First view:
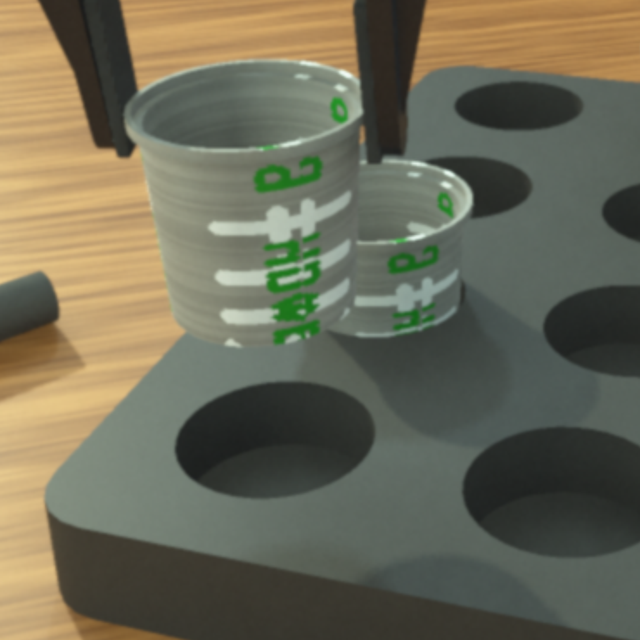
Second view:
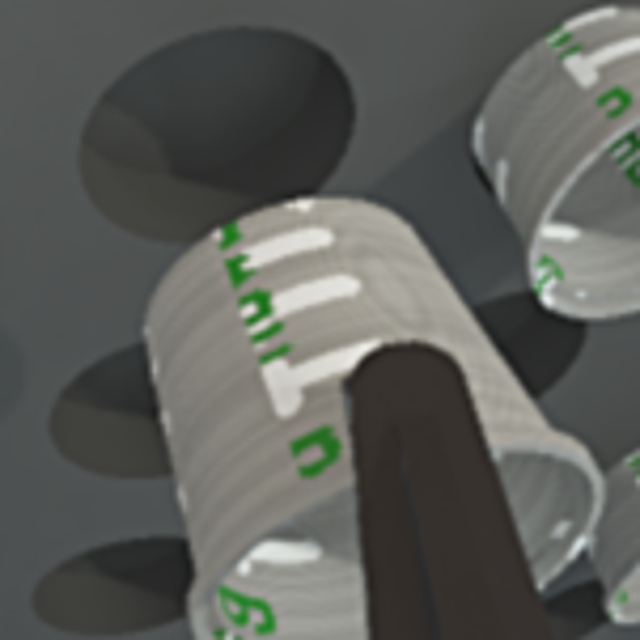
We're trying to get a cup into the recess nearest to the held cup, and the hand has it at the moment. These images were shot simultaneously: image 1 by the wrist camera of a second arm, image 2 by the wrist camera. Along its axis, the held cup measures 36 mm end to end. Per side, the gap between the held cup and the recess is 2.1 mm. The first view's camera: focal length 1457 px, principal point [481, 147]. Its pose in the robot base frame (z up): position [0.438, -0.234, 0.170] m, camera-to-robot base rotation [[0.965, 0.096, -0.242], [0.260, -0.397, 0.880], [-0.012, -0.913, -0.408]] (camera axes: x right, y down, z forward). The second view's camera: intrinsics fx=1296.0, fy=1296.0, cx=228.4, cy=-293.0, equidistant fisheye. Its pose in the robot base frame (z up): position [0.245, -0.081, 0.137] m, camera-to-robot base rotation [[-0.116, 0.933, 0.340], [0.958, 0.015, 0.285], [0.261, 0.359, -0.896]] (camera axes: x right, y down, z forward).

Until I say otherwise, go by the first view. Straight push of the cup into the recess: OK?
Yes. It's lined up and straight, so guide it straight in.

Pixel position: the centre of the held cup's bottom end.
[264, 298]

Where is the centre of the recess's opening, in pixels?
[275, 436]

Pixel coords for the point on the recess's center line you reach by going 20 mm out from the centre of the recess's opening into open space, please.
[267, 338]

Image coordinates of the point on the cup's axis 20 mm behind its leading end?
[255, 191]

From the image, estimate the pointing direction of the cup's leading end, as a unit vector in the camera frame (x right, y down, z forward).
[0.01, 0.91, 0.41]

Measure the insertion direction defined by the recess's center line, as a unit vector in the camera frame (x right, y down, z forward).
[0.01, 0.91, 0.41]

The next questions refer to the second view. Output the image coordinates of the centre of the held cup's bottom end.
[288, 304]

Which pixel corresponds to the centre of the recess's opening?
[220, 142]

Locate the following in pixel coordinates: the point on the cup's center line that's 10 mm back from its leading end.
[317, 373]

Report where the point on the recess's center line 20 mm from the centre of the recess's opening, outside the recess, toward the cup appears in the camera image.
[266, 254]

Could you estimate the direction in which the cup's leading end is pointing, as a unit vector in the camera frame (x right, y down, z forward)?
[-0.26, -0.36, 0.90]

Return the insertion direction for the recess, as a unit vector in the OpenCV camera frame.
[-0.26, -0.36, 0.90]

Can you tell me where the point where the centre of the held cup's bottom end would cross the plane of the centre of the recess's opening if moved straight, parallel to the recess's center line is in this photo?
[220, 142]

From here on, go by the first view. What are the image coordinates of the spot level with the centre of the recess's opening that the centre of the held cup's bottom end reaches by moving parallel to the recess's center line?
[275, 436]
